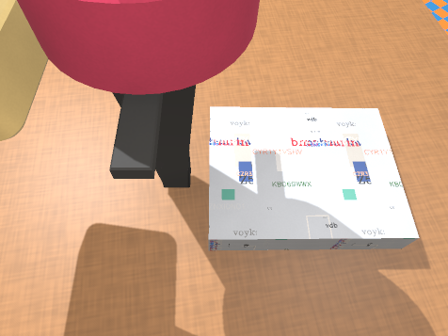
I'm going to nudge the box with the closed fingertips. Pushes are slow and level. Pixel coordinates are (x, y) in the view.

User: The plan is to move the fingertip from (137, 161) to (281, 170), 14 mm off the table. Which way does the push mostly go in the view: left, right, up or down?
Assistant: right

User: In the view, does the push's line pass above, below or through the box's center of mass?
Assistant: Through it

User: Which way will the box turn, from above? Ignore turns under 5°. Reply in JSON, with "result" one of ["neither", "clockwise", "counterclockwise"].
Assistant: {"result": "neither"}
